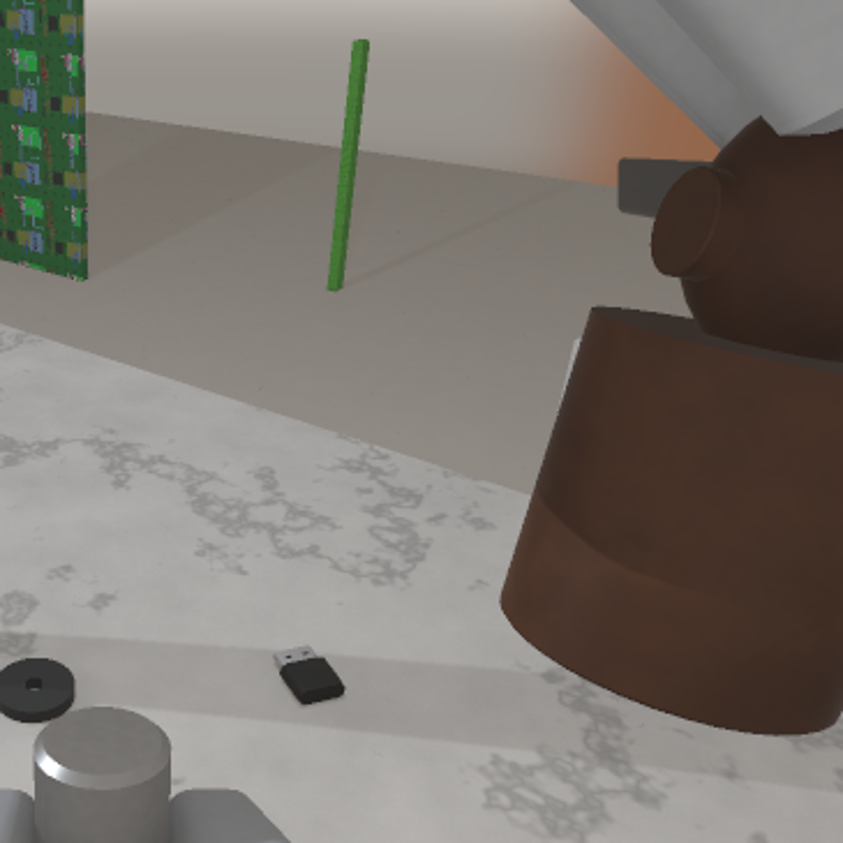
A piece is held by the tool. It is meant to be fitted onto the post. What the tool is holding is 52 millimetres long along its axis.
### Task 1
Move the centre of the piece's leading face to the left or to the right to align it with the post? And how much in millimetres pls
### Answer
Left, 32.9 mm

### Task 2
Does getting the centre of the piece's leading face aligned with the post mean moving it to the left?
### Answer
Yes

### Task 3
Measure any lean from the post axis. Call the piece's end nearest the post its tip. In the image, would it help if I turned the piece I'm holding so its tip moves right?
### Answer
Yes

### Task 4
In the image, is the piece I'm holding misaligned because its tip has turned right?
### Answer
No

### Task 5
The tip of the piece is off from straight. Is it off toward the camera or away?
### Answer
toward

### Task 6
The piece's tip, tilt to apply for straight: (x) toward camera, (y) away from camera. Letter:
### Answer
y

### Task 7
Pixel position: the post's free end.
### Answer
(102, 739)

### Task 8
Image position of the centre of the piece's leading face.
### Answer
(657, 649)

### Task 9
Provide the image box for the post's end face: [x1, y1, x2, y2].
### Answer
[42, 707, 162, 774]

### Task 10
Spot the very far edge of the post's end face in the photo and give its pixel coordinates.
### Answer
(119, 708)

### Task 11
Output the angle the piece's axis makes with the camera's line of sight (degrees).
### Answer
70 degrees

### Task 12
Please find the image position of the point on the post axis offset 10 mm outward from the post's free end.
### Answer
(102, 597)

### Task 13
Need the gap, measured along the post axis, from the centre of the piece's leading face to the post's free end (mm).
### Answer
6.6 mm

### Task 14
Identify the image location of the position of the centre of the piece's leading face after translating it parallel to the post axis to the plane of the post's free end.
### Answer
(639, 741)

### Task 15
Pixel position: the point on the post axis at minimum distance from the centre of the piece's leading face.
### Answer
(102, 647)

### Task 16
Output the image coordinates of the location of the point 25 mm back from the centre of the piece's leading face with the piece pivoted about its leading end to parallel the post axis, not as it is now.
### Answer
(739, 235)
